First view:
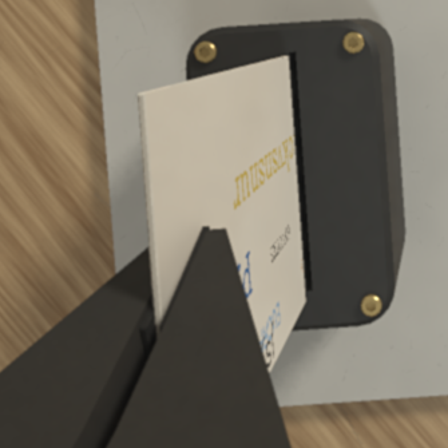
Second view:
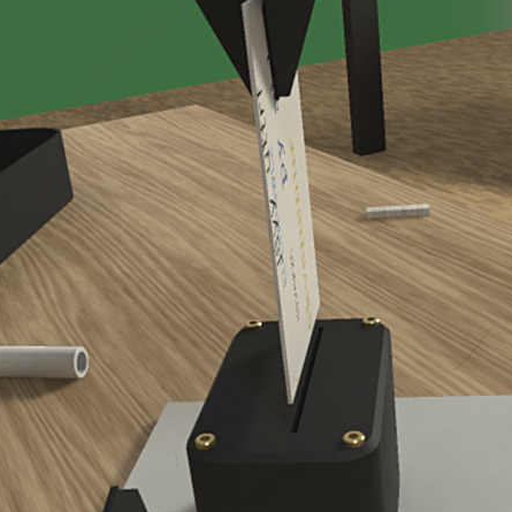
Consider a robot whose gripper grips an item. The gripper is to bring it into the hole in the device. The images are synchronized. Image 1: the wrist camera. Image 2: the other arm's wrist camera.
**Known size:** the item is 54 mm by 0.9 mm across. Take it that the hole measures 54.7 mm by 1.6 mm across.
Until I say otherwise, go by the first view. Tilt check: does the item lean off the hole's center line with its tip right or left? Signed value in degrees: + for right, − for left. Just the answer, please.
0.1

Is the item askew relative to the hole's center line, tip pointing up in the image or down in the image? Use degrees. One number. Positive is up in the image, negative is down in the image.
0.0

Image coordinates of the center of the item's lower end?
(295, 179)

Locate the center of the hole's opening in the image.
(300, 172)

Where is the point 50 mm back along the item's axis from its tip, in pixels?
(236, 241)

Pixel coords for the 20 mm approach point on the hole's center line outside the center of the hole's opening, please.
(283, 190)

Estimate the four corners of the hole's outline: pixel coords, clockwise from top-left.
(289, 55), (296, 55), (312, 287), (305, 288)

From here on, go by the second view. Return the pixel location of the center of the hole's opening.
(308, 374)

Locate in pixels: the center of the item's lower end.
(305, 348)

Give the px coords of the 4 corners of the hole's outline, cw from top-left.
(317, 328), (323, 328), (297, 430), (290, 431)

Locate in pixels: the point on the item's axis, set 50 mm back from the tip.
(285, 152)

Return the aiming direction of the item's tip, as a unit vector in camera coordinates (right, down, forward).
[0.08, 0.92, 0.39]

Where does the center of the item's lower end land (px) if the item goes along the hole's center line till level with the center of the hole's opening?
(308, 374)

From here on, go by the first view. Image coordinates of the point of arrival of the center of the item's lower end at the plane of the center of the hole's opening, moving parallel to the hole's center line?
(300, 173)
